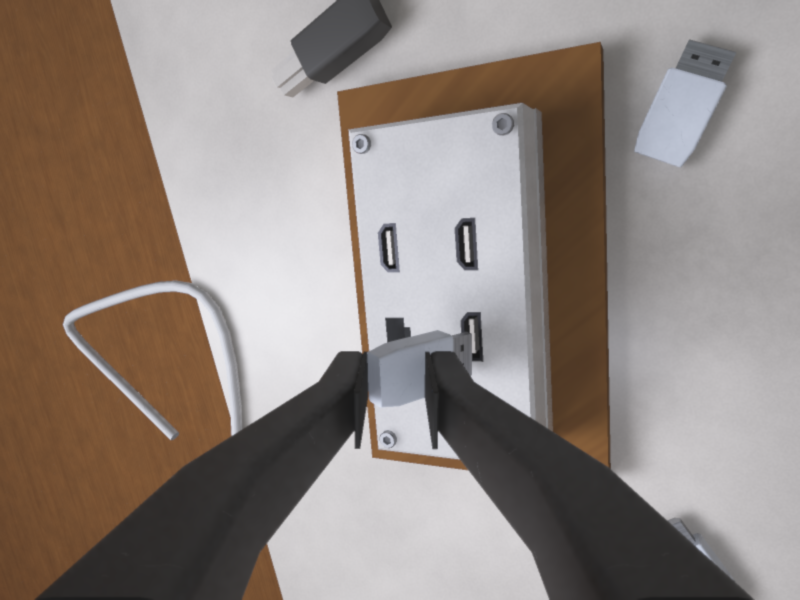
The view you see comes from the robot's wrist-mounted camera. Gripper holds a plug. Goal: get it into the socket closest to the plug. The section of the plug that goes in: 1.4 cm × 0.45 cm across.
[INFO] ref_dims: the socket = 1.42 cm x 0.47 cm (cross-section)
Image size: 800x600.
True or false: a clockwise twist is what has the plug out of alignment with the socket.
True
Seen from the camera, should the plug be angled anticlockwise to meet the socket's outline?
Yes
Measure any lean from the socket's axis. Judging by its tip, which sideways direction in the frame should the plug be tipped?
Left
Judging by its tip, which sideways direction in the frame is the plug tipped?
Right
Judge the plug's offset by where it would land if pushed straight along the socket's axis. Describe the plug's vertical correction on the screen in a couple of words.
Move it up
